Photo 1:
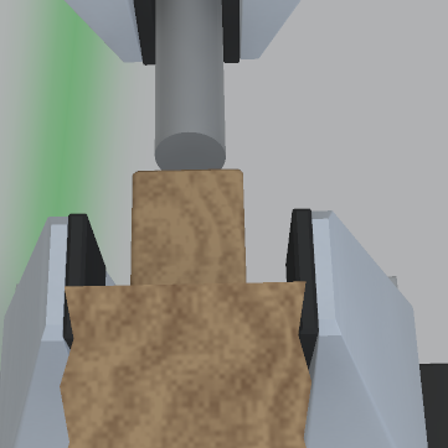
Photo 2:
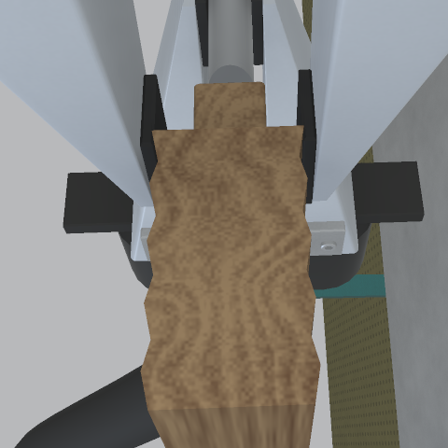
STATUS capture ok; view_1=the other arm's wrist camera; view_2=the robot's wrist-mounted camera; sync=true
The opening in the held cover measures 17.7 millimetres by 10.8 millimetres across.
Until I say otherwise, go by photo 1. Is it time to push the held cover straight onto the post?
Yes. It's lined up and straight, so slide it straight on.
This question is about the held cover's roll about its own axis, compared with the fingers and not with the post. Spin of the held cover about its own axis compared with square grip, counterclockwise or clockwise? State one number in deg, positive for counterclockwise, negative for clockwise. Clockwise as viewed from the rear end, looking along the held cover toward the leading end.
0
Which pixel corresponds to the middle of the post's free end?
[190, 157]
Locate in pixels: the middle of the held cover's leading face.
[190, 199]
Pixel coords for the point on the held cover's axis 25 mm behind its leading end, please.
[192, 393]
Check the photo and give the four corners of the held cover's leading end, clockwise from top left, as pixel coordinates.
[131, 170], [242, 167], [242, 224], [144, 226]
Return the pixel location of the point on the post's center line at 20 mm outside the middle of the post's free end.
[191, 304]
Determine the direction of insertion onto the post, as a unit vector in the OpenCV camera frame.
[-0.01, -0.89, 0.46]
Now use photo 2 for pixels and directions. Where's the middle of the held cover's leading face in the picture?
[231, 113]
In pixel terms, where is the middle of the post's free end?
[231, 90]
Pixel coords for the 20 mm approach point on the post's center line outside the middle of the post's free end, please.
[232, 172]
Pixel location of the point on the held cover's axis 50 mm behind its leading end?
[235, 349]
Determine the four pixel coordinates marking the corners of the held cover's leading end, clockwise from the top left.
[193, 82], [264, 80], [265, 141], [202, 143]
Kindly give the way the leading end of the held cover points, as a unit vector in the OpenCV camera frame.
[-0.04, -0.86, 0.51]
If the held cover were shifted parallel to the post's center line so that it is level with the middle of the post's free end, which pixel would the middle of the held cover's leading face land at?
[231, 90]
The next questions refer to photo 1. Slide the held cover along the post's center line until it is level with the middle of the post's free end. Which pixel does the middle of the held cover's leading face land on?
[190, 157]
